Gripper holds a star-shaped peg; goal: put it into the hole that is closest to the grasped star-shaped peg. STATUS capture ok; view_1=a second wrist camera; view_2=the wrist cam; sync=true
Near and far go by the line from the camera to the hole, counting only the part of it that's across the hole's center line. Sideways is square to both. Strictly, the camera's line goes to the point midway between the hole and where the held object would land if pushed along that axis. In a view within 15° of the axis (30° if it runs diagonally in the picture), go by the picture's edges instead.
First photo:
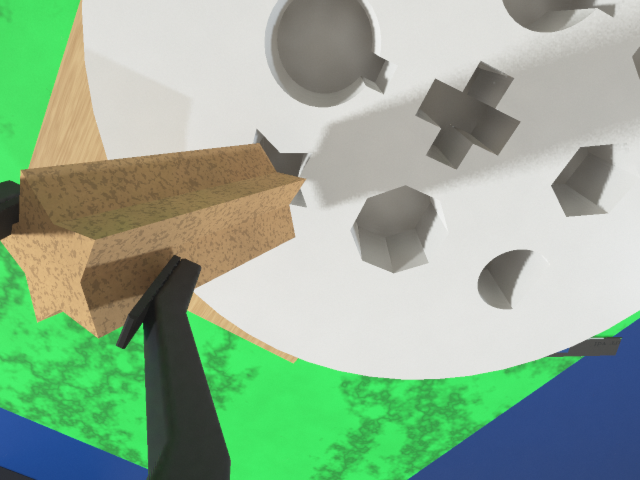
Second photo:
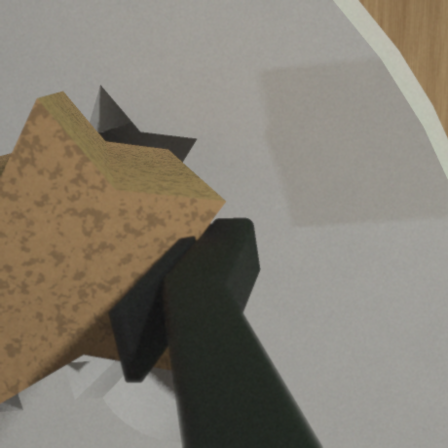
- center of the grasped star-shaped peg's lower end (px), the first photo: (265, 195)
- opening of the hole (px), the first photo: (270, 177)
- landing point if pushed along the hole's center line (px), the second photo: (117, 168)

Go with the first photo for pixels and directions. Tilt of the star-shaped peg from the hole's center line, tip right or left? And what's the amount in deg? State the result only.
right, 27°

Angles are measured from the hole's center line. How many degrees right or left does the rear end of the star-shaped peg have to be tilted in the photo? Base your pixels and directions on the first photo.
27° right.
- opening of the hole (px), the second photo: (122, 172)
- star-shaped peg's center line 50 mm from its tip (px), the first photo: (173, 223)
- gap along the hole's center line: 19.0 mm

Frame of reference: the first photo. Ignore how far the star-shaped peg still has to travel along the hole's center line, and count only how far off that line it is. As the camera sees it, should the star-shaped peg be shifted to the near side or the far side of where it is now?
the near side

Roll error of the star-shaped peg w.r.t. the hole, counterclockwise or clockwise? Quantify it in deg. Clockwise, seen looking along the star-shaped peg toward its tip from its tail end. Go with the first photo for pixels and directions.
clockwise, 4°

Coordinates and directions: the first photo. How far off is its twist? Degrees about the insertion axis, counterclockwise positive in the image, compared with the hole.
-4
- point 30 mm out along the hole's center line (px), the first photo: (259, 202)
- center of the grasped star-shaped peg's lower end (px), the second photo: (79, 184)
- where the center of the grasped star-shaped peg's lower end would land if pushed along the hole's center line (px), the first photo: (271, 180)
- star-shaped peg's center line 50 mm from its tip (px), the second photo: (74, 219)
